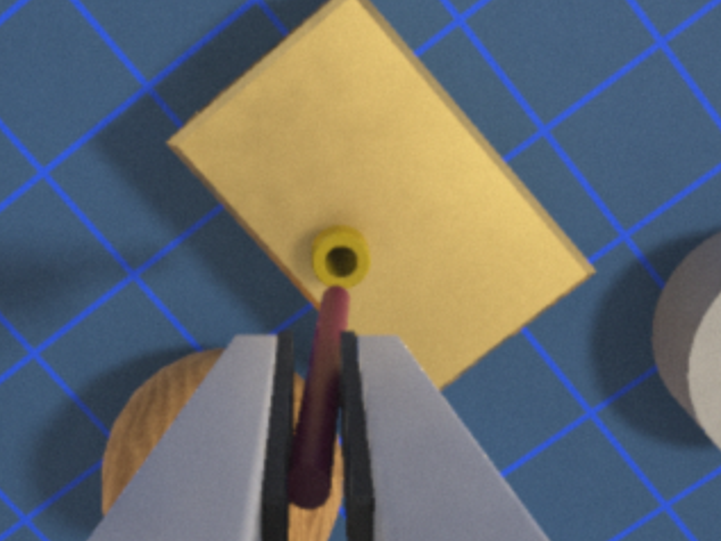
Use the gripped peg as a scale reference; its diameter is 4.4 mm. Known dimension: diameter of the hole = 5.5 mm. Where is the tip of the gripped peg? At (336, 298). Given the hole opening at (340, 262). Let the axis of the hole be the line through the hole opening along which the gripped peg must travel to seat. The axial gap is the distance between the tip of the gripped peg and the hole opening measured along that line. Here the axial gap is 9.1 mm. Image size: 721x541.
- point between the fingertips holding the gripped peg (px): (316, 374)
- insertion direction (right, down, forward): [0.01, -0.16, 0.99]

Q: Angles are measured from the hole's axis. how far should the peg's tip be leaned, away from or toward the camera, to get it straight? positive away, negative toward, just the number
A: -4°

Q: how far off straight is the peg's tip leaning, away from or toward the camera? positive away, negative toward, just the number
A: +4°
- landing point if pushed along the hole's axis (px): (334, 275)
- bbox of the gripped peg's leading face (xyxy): [322, 285, 350, 312]
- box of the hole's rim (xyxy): [324, 246, 357, 277]
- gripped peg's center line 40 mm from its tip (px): (314, 441)

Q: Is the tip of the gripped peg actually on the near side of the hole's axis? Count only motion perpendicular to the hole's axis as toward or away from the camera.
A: no

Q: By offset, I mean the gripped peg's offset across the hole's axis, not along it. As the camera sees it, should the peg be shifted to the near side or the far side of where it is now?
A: the near side
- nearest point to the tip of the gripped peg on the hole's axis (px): (343, 284)

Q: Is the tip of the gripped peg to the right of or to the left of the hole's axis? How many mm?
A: left, 1.3 mm

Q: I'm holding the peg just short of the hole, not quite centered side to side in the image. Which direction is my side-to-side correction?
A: Rightward.
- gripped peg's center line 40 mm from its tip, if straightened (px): (347, 465)
